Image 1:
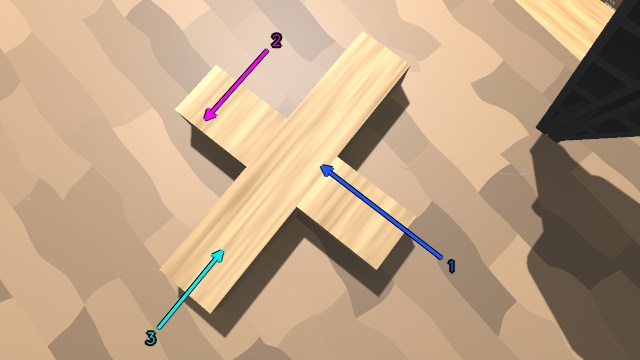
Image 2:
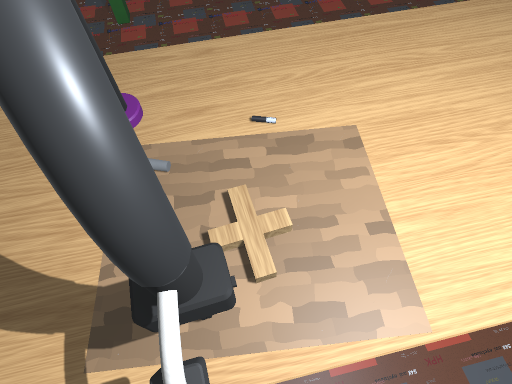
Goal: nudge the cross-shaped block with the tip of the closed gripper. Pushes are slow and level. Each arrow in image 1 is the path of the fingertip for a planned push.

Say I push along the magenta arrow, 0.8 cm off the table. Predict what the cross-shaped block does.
It slides, and turns counterclockwise by about 20° (seen from above).
